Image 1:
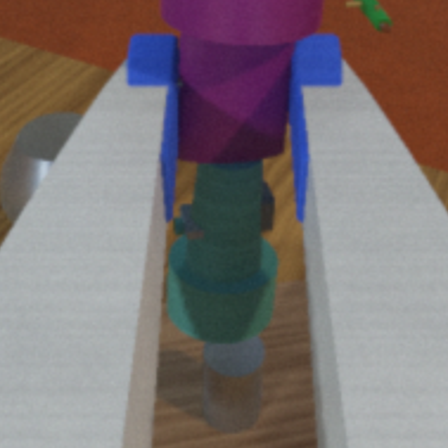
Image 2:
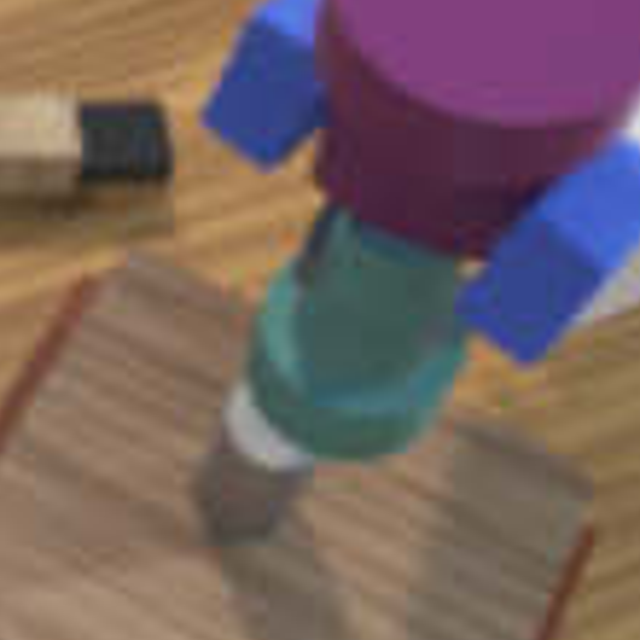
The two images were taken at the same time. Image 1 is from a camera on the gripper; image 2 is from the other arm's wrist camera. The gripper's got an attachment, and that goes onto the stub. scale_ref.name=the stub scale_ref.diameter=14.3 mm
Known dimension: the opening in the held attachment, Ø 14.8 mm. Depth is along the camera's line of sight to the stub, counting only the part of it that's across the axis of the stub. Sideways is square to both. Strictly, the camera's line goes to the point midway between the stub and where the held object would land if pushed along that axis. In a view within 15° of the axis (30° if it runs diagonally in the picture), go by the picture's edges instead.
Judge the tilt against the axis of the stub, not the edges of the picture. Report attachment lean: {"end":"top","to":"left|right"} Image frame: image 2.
{"end":"top","to":"left"}

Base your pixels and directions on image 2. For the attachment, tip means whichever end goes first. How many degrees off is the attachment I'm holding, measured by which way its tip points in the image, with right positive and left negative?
4°

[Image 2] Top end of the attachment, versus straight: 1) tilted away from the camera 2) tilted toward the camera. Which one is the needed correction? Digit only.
1

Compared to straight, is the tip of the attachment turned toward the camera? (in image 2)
No

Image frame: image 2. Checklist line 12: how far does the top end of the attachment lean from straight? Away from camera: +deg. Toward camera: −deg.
-7°

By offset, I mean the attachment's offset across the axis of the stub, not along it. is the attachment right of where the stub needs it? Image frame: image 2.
yes

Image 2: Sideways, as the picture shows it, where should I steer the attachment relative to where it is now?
Further left

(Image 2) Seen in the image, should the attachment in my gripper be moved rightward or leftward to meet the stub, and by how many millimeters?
Leftward, 3.7 mm
